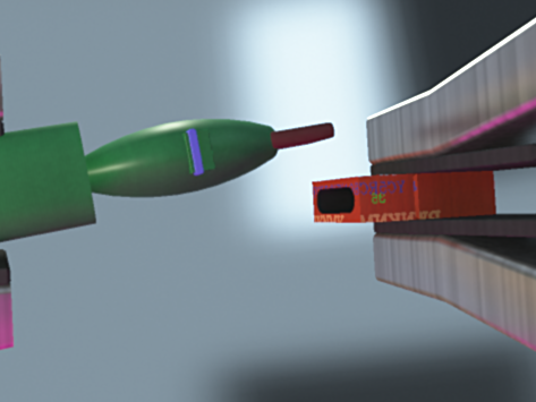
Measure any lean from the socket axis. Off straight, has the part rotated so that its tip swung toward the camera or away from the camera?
Toward the camera
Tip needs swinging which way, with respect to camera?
Away from the camera.
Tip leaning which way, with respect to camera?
Toward the camera.
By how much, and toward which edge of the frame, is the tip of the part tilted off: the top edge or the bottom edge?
9° toward the top edge
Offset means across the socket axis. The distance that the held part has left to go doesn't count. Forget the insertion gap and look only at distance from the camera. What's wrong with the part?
Too close to the camera.
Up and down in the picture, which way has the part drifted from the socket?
Up
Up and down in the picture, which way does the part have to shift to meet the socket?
Down
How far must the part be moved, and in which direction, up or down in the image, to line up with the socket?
12.2 mm down
